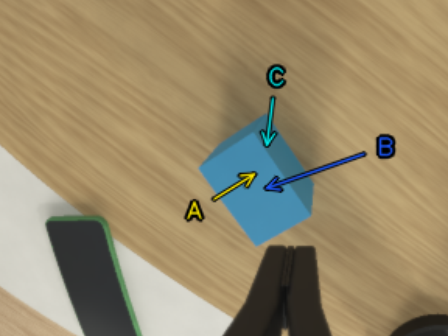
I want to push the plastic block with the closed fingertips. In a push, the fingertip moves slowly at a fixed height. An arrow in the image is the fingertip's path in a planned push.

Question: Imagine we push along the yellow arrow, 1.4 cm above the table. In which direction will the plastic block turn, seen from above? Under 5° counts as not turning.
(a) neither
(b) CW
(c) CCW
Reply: a
